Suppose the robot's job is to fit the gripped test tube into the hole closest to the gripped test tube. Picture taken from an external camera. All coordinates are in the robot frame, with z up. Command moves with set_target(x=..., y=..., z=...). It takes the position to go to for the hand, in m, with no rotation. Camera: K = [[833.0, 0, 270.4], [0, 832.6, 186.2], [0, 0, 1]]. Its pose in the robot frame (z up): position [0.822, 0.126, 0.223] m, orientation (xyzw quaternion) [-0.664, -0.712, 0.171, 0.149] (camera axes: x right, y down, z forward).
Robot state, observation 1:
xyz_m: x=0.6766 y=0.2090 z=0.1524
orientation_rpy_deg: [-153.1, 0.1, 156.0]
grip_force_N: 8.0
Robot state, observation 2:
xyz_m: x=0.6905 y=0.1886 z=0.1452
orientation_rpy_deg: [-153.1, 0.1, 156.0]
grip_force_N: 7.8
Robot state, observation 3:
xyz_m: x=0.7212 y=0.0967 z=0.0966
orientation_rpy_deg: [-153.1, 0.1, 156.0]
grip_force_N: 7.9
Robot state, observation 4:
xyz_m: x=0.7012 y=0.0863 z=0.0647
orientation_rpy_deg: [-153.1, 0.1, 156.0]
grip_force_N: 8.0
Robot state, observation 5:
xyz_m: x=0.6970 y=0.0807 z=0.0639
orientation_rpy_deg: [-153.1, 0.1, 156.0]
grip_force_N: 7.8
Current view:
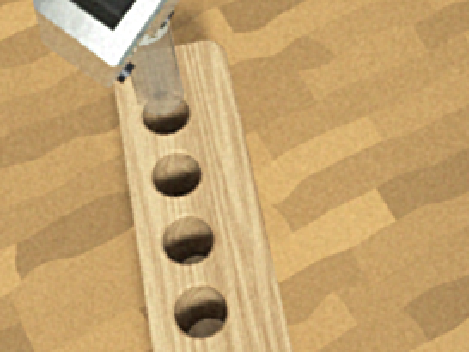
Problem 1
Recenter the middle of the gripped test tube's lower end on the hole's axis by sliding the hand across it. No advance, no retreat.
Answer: set_target(x=0.6970, y=0.0809, z=0.0639)
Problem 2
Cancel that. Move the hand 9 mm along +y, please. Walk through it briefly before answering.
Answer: Now at x=0.6970 y=0.0807 z=0.0639
Move by x=0.0000 y=0.0090 z=0.0000
x: 0.6970 + 0.0000 = 0.6970
y: 0.0807 + 0.0090 = 0.0897
z: 0.0639 + 0.0000 = 0.0639
Answer: set_target(x=0.6970, y=0.0897, z=0.0639)
